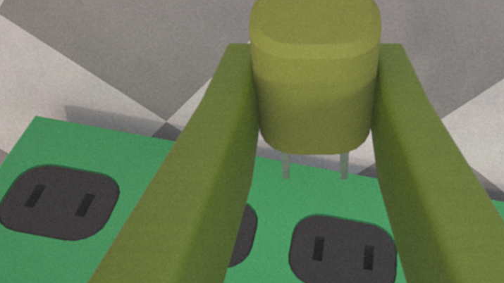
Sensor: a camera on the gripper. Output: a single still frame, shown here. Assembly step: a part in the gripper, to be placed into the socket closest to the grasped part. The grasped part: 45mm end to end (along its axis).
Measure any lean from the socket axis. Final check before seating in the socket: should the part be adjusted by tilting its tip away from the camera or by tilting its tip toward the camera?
It should be adjusted by tilting its tip 7° toward the camera.
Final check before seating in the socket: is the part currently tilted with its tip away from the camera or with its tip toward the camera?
It is tilted with its tip 7° away from the camera.
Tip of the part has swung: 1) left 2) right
2
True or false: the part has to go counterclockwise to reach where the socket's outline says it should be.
False.
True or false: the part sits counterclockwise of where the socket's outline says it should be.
True.
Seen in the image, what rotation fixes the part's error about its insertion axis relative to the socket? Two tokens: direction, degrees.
clockwise 7
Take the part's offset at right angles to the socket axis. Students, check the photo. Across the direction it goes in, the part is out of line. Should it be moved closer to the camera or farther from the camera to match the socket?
Closer
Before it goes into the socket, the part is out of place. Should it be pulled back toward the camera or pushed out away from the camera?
Pulled back
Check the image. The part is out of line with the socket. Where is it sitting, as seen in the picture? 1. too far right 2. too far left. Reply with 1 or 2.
2
